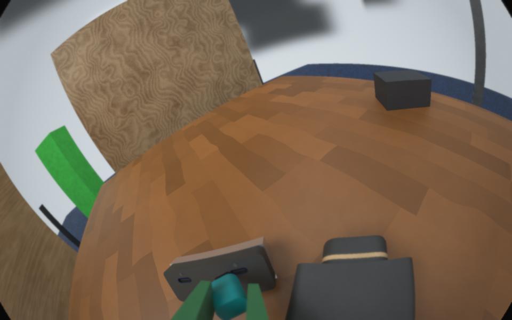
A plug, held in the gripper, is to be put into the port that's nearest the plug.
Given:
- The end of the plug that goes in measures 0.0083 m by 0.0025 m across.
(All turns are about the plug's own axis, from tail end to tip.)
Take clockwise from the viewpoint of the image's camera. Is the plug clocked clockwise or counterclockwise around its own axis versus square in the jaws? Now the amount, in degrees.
28° counterclockwise
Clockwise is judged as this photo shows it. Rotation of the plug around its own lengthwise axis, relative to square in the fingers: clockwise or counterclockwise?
Counterclockwise
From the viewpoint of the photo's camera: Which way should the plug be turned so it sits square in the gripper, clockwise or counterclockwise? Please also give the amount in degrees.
28° clockwise
